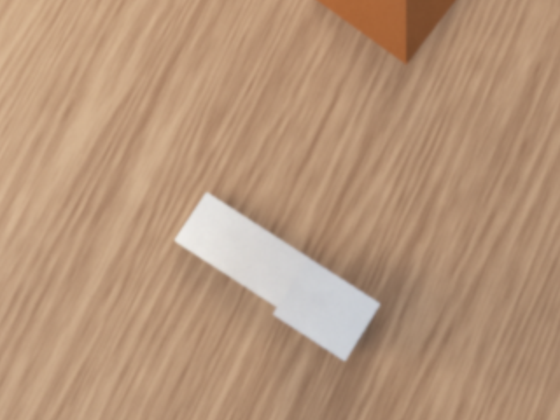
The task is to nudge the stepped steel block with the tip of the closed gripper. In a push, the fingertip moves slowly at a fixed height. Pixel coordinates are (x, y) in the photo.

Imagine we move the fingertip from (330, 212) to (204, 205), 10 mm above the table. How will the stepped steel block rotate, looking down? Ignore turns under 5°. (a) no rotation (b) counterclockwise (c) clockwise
b
